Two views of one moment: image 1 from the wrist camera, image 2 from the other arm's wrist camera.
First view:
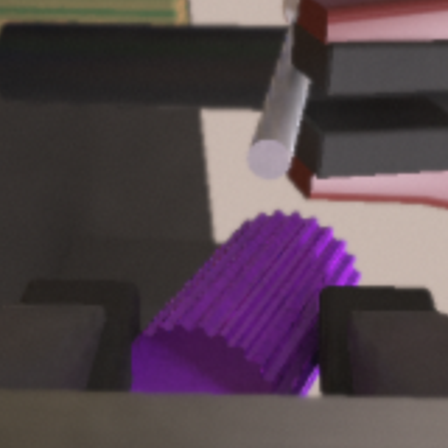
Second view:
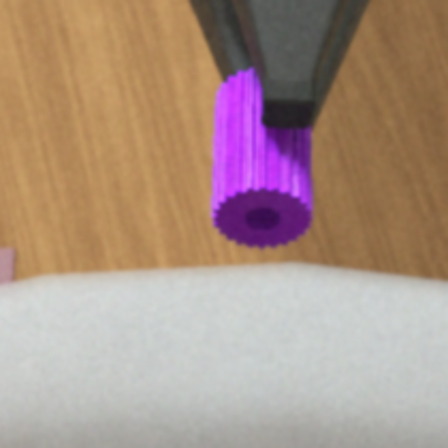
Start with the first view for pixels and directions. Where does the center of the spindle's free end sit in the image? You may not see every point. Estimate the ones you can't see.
(268, 159)
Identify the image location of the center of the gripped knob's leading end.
(292, 275)
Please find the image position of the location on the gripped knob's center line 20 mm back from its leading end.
(212, 383)
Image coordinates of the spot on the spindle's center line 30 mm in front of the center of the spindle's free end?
(233, 285)
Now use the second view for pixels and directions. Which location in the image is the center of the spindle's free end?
(287, 358)
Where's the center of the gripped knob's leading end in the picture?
(262, 219)
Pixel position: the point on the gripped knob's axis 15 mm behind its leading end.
(262, 140)
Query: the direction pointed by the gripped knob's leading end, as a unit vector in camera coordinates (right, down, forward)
[-0.02, 0.87, -0.49]
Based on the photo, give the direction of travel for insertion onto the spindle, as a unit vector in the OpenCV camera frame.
[-0.03, 0.97, -0.25]
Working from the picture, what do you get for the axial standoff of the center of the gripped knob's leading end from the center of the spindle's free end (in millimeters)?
20 mm
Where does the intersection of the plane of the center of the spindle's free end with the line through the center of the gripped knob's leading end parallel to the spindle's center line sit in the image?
(259, 348)
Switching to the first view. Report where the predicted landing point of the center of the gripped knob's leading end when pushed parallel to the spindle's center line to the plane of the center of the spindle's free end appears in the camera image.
(306, 195)
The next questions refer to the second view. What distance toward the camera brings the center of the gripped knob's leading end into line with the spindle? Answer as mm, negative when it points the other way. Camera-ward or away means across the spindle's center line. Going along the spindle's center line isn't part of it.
-5
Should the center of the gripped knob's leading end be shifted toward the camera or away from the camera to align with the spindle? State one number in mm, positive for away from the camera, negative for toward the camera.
5
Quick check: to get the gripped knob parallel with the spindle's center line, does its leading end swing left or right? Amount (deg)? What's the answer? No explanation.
left, 1°
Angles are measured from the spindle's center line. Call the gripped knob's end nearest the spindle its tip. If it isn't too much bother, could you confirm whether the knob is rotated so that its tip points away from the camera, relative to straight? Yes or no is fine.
No
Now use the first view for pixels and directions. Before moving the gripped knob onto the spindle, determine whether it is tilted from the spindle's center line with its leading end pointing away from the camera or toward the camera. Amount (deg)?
toward, 3°
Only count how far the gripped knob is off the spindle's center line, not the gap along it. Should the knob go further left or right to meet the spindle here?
left
